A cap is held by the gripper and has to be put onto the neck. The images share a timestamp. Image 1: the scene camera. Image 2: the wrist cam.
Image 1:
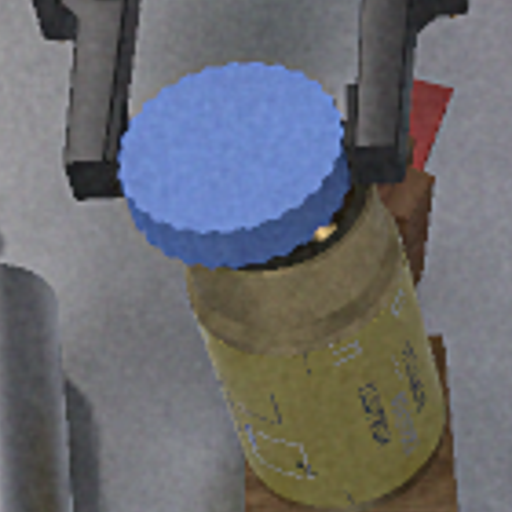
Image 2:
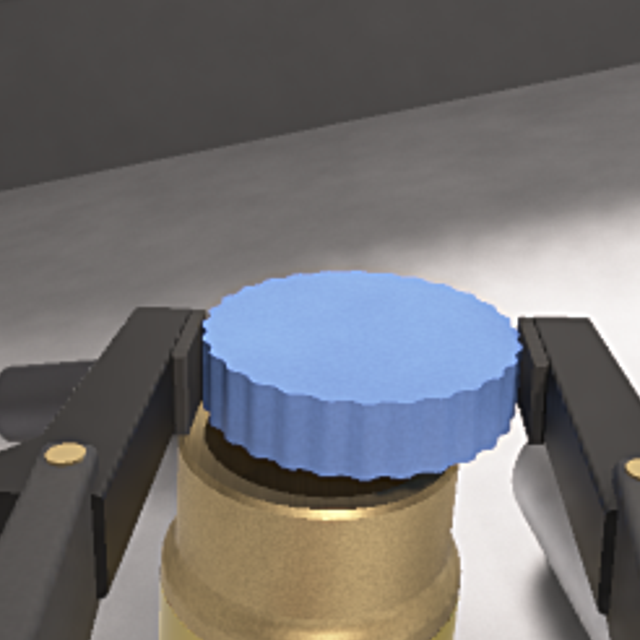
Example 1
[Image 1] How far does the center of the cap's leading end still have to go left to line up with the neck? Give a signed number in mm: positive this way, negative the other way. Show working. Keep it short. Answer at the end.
Leading end at (239, 180), neck at (272, 195)
Gap along the axis ≈ 7.1 mm
Pushed straight on, it lands at (246, 200)
Its miss has a component of 26.1 px left
Scale that way ≈ 4.35 px/mm
Offset = 26.1 / 4.35 = 6.0 mm
Answer: -6.0

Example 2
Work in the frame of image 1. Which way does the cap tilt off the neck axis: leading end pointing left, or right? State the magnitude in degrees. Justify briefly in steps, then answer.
Leading end at (239, 180)
10 mm back along its center line: (231, 150)
If it were straight, that would be at (230, 151)
The difference has a component of 1.3 px right
At about 4.44 px/mm, that's 1.3 / 4.44 = 0.3 mm
Its back end leans asin(0.3 / 10) = 2° that way, so its leading end points left
Answer: Left, 2°
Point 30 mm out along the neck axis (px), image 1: (244, 106)
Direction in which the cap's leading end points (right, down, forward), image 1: [0.19, 0.71, 0.67]
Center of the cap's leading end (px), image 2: (358, 394)
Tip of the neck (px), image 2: (320, 432)
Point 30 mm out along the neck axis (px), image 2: (331, 265)
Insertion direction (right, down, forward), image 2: [-0.07, 0.95, 0.29]
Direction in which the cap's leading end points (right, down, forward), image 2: [-0.04, 0.96, 0.29]
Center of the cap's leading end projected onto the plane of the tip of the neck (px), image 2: (355, 432)
